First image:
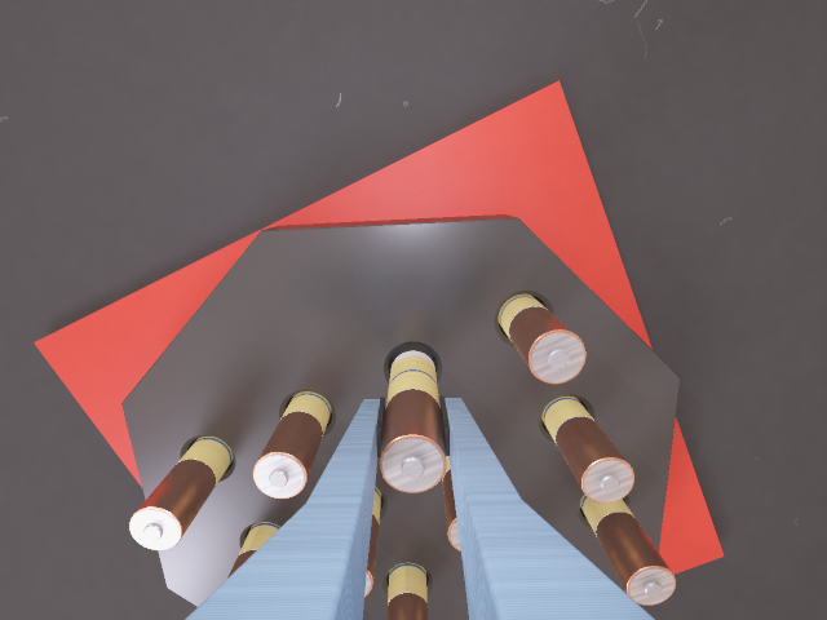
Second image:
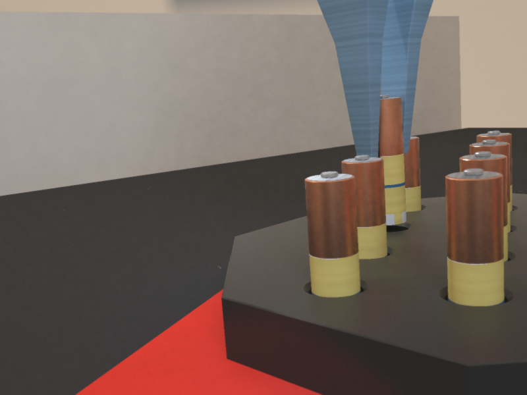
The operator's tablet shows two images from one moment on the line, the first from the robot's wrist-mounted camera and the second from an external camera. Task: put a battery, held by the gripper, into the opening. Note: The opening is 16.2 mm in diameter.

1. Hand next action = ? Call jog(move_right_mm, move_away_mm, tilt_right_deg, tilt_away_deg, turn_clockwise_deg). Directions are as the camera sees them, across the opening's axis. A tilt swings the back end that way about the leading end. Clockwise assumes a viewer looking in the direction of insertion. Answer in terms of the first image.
jog(-0.1, 0.1, 0, 0, 0)
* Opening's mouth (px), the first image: [412, 369]
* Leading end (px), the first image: [413, 371]
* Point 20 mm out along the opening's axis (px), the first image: [413, 397]
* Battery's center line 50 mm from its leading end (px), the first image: [412, 465]
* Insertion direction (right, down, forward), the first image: [-0.01, -0.26, 0.96]
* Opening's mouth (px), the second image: [388, 226]
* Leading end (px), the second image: [388, 222]
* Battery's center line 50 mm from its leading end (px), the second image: [383, 98]
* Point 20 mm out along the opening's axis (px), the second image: [386, 178]
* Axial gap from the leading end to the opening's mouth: 2 mm
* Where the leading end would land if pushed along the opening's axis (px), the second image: [388, 226]
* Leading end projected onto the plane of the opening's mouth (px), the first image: [413, 368]
